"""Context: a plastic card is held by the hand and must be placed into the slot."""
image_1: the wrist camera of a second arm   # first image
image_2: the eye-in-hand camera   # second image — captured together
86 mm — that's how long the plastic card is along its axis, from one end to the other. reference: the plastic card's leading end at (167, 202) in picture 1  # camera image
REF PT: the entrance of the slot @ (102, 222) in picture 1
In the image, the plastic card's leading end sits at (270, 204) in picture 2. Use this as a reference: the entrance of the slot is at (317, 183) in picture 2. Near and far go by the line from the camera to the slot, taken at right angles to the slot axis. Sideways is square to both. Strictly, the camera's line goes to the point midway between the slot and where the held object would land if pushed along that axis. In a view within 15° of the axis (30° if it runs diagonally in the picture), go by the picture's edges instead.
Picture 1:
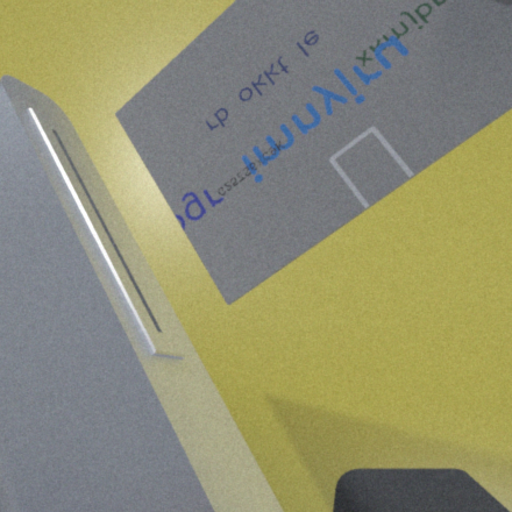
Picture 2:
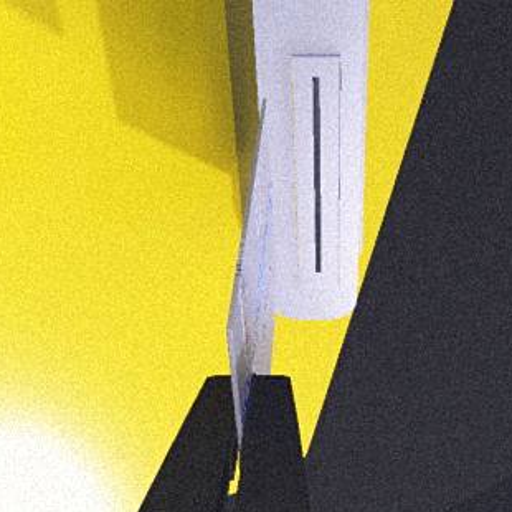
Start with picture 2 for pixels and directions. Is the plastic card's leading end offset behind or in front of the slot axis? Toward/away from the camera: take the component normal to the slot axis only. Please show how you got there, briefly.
Picture 2: tip at (270, 204), slot at (317, 183)
Picture 1: tip at (167, 202), slot at (102, 222)
Let g be the gap along the axis, d the offset away from picture 2's camera, and s the offset to the right in picture 2
s ≈ -11.3 mm
In picture 2 it looks 5.6 mm out along the axis: 0.46 g + 0.89 d + 0.05 s = 5.6
In picture 1 it looks 13.3 mm out along the axis: 0.93 g + 0.22 d - 0.28 s = 13.3
Solving: g = 10.6 mm, d = 1.5 mm
So: Behind
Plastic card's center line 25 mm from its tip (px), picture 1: (262, 124)
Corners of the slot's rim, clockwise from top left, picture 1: (52, 130), (57, 133), (161, 329), (156, 329)
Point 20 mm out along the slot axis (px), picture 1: (175, 160)
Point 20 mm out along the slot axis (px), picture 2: (316, 222)
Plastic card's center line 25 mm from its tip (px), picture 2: (264, 259)
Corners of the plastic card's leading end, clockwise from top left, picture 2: (263, 103), (267, 103), (277, 290), (273, 290)
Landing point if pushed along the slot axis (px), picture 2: (273, 184)
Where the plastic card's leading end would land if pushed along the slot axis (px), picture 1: (131, 231)

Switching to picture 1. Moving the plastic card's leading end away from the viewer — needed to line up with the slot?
No

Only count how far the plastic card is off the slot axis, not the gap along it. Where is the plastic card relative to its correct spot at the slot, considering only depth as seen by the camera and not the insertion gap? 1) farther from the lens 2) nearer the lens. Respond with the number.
1
